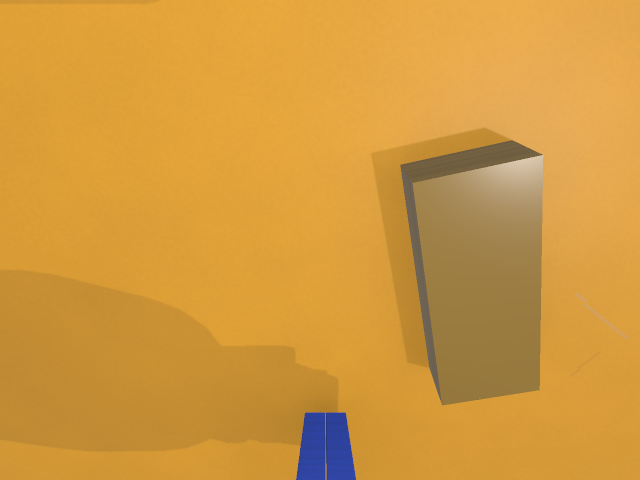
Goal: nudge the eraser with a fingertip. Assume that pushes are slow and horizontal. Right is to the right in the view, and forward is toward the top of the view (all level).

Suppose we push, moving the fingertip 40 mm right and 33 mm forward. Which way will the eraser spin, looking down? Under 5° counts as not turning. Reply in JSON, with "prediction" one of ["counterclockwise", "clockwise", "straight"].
{"prediction": "counterclockwise"}

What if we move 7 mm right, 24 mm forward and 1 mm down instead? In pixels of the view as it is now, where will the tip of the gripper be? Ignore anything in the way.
(352, 370)

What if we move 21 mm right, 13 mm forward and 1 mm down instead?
(405, 404)
